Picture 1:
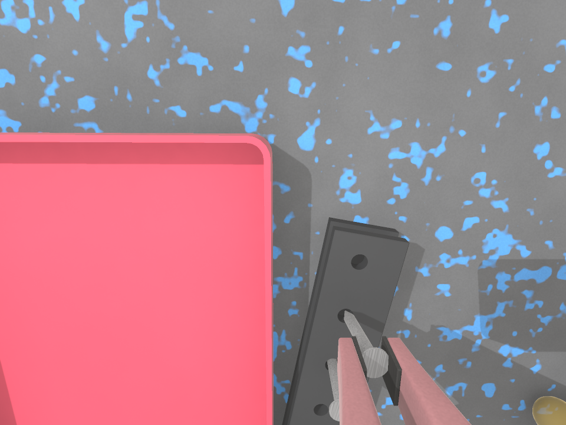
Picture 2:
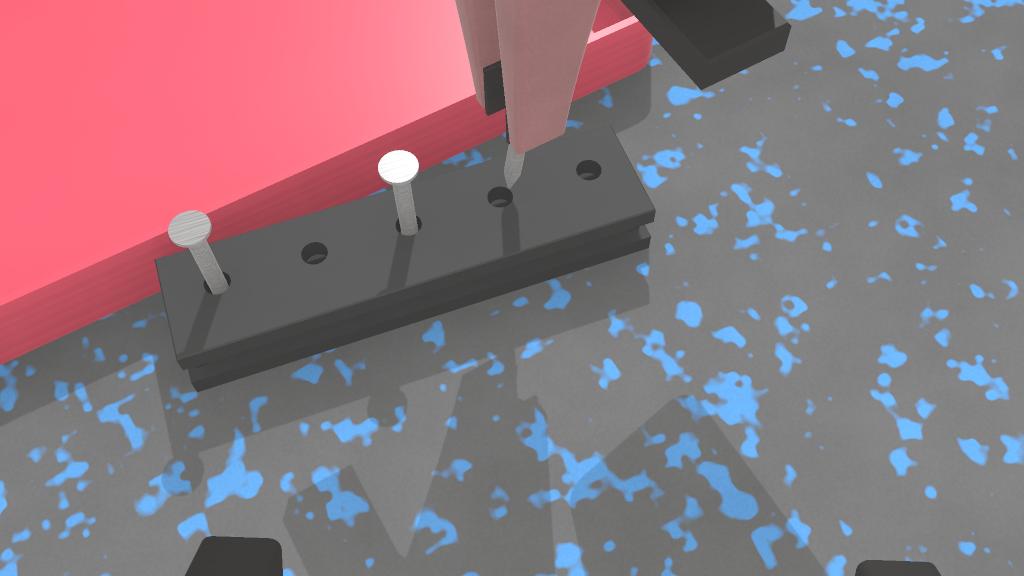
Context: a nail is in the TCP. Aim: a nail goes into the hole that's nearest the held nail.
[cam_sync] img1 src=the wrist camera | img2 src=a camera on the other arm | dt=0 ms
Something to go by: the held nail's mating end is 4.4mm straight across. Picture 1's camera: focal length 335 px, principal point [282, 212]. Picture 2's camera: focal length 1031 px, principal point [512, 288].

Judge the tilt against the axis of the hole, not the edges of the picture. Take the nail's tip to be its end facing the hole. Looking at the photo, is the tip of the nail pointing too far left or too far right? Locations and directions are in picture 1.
It's pointing too far left.
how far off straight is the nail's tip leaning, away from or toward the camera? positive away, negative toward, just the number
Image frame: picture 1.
+5.5°
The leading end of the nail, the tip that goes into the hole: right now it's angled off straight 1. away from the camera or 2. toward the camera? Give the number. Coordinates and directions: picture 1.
1
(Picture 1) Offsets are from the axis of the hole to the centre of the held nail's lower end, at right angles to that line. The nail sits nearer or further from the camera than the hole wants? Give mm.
Nearer, 3.0 mm.
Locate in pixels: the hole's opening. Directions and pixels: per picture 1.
[345, 315]
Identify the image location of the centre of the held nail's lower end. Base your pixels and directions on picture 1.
[345, 311]
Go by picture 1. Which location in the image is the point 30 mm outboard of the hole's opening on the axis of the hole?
[361, 365]
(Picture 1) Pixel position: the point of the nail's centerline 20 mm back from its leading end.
[358, 335]
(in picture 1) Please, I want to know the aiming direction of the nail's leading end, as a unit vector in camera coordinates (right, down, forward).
[-0.06, -0.14, 0.99]
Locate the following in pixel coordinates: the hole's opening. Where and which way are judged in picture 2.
[500, 196]
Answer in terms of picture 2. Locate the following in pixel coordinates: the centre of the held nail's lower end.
[509, 187]
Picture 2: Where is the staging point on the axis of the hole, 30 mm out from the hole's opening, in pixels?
[497, 123]
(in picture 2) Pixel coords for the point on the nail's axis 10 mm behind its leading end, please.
[513, 164]
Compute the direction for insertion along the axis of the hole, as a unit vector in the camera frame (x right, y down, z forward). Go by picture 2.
[0.01, 0.51, 0.86]
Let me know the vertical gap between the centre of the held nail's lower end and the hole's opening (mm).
1.4
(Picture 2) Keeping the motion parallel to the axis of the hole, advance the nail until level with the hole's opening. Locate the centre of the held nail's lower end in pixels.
[509, 191]
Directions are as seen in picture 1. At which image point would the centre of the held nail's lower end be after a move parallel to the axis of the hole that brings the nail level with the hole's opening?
[344, 309]
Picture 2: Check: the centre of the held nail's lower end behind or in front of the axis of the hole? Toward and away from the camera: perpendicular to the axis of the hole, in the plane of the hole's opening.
Behind
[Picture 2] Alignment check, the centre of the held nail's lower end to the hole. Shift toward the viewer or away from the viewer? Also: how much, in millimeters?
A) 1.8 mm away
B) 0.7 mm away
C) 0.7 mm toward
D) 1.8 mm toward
D
